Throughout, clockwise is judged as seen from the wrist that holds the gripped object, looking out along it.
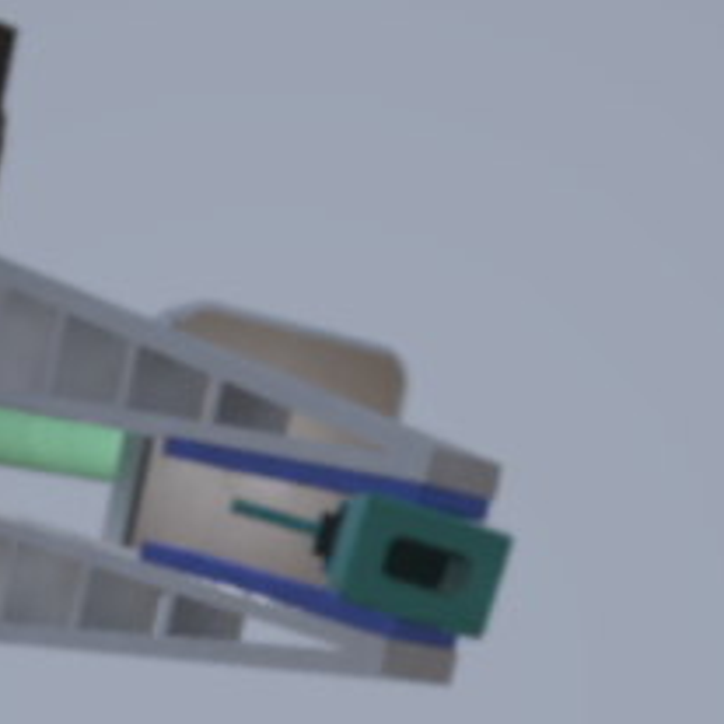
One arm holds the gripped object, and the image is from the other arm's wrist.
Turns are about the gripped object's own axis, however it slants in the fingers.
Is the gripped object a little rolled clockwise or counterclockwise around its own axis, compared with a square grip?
counterclockwise

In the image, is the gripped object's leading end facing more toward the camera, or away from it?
toward

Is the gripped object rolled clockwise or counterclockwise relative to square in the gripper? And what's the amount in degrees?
4° counterclockwise
